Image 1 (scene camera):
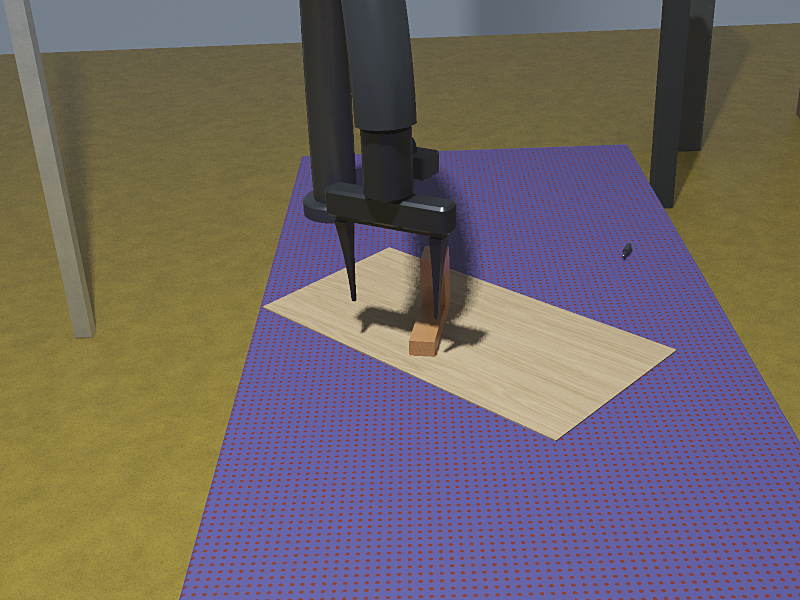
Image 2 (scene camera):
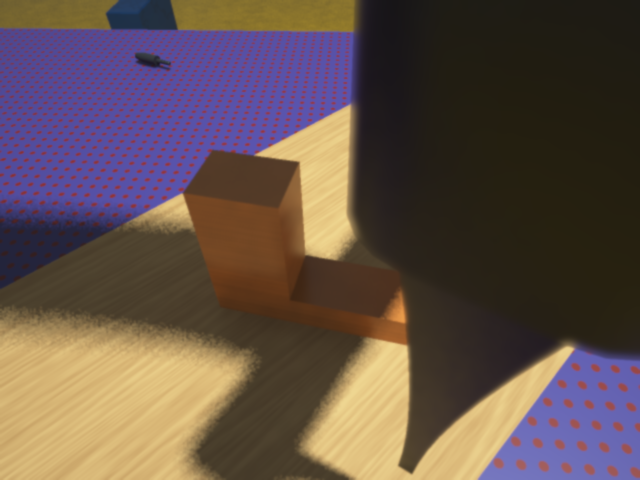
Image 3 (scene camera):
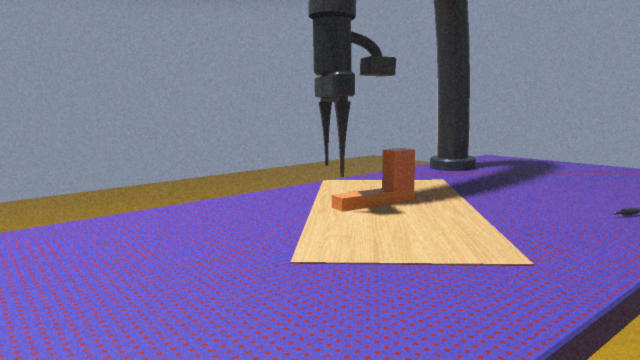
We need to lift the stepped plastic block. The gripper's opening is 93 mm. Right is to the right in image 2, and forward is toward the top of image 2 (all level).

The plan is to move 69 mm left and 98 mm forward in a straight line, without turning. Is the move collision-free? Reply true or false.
false
